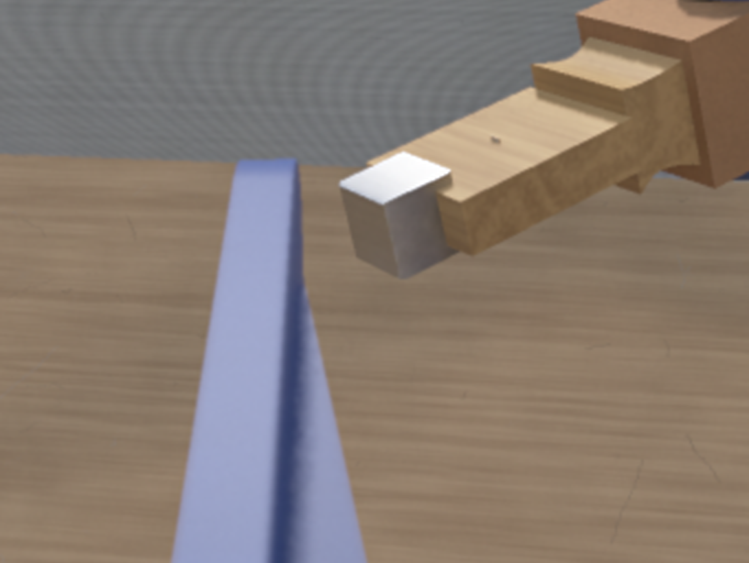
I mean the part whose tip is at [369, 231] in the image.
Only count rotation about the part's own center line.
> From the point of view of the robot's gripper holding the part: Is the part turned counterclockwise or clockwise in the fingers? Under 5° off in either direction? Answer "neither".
clockwise
